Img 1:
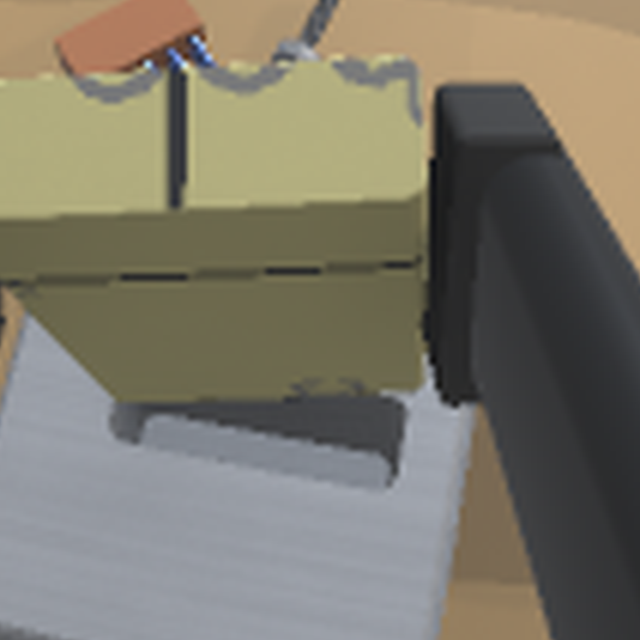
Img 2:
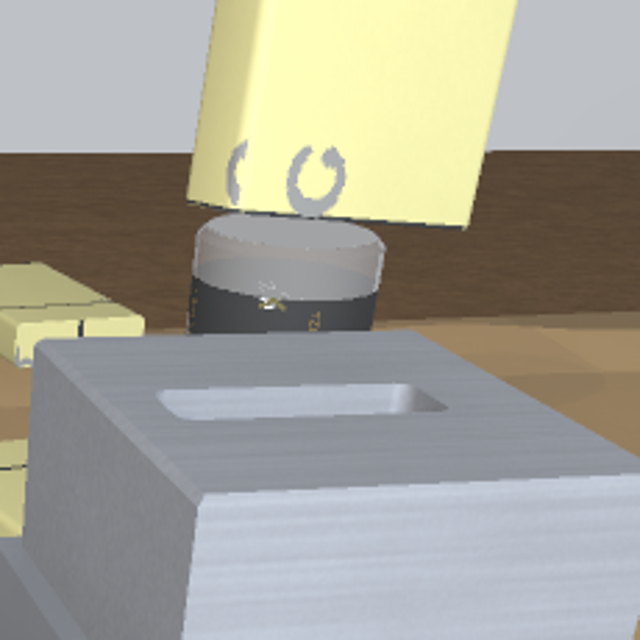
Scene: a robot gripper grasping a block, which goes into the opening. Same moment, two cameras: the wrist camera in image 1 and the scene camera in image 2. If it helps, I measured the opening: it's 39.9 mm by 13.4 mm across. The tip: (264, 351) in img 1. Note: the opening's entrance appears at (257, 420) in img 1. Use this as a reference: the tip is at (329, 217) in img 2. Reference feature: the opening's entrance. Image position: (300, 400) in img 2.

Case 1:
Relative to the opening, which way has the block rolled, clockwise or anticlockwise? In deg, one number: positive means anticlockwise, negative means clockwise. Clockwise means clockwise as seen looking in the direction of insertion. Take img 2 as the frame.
12
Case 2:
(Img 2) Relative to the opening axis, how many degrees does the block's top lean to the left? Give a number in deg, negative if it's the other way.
-2
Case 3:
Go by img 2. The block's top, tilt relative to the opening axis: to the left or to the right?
Right
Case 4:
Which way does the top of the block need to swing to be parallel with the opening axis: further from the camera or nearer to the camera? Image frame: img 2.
Nearer
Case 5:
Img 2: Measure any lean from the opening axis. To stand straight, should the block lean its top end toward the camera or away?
toward
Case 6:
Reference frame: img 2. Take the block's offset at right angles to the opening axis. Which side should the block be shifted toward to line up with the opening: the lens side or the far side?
the far side
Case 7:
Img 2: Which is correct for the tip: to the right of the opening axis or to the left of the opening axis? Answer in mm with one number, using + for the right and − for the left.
0
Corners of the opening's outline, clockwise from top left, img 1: (127, 346), (410, 399), (393, 494), (104, 438)
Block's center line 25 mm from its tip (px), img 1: (238, 290)
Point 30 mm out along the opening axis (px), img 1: (253, 350)
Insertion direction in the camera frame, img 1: [0.03, 0.49, 0.87]
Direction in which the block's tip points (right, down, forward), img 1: [0.13, 0.42, 0.90]
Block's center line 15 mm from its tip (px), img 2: (353, 88)
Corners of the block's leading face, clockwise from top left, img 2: (180, 202), (414, 219), (473, 231), (232, 213)
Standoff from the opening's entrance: 24 mm
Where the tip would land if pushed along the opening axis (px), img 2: (300, 405)
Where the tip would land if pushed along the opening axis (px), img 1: (266, 407)
